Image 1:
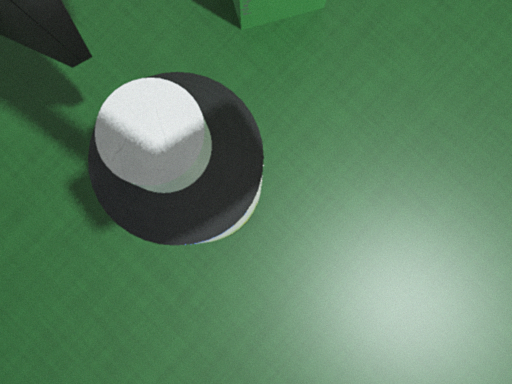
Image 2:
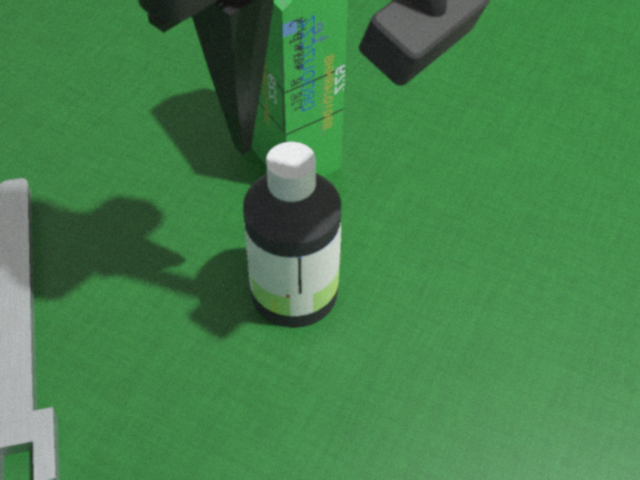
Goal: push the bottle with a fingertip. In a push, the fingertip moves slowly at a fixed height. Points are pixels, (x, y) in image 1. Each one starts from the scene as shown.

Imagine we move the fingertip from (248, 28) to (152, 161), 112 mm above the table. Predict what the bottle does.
It starts to tip over.

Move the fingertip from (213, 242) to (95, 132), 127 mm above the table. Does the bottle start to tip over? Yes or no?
Yes
